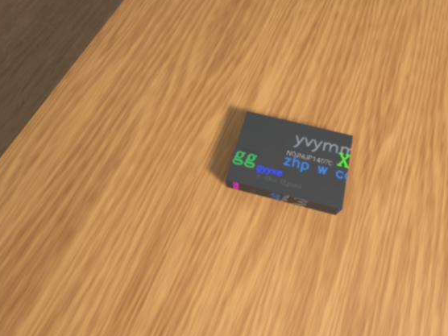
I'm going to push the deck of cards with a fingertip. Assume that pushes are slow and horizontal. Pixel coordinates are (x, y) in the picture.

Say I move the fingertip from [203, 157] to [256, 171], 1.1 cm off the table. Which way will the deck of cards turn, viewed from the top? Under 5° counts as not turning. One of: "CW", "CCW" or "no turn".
CCW
